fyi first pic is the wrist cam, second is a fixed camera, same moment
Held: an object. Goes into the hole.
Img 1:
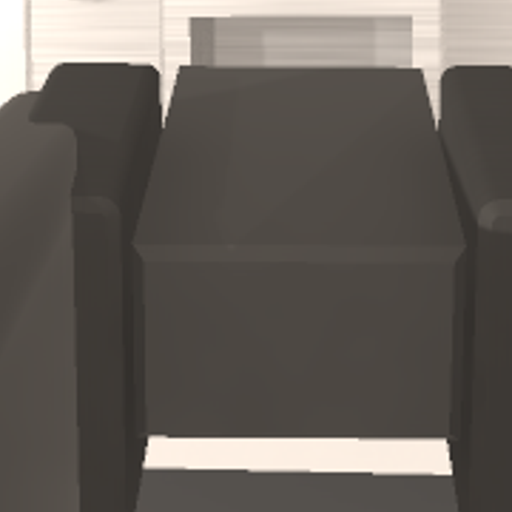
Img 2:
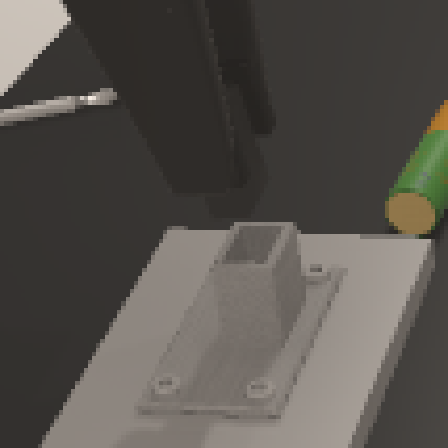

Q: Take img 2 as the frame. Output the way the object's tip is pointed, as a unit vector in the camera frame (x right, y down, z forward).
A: [0.19, 0.82, 0.54]
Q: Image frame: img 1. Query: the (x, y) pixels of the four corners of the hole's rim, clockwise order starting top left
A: (189, 16), (412, 16), (413, 161), (191, 160)
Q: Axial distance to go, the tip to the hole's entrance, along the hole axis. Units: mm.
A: 12.2 mm
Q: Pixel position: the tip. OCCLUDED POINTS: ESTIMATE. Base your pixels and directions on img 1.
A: (300, 136)
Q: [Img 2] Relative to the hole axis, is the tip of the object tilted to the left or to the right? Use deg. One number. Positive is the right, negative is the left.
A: +9
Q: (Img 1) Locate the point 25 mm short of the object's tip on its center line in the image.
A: (298, 326)
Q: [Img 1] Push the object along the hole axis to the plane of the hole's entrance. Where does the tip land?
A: (314, 99)
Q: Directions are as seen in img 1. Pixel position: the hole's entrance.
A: (301, 88)
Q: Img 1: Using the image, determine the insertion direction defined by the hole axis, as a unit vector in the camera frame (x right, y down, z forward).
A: [0.08, -0.06, 0.99]
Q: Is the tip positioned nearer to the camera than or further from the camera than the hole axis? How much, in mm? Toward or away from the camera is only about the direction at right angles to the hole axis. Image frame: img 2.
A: nearer, 0.6 mm
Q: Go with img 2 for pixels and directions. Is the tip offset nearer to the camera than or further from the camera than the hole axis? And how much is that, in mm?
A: nearer, 0.6 mm
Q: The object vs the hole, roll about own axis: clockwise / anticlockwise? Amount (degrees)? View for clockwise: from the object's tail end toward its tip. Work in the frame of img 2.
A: clockwise, 1°
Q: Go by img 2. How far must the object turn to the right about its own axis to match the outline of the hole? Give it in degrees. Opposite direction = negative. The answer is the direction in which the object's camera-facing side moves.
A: +1
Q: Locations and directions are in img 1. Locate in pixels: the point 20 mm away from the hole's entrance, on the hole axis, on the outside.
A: (272, 152)
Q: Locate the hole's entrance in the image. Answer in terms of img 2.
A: (253, 243)
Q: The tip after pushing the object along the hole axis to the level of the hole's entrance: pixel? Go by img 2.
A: (248, 245)
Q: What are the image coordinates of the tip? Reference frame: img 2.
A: (241, 200)
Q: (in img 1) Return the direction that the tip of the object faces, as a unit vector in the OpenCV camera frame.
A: [0.00, -0.20, 0.98]
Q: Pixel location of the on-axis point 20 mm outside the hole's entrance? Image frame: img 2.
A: (241, 168)
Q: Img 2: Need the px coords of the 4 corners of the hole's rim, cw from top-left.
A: (241, 225), (283, 226), (265, 263), (222, 261)
